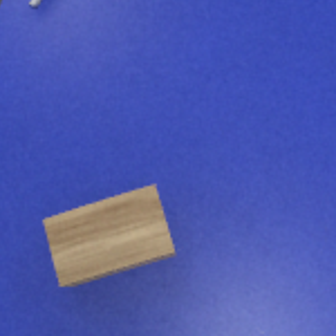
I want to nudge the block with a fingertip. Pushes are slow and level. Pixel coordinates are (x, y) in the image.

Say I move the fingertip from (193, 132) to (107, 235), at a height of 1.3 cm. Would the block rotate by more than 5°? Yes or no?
Yes
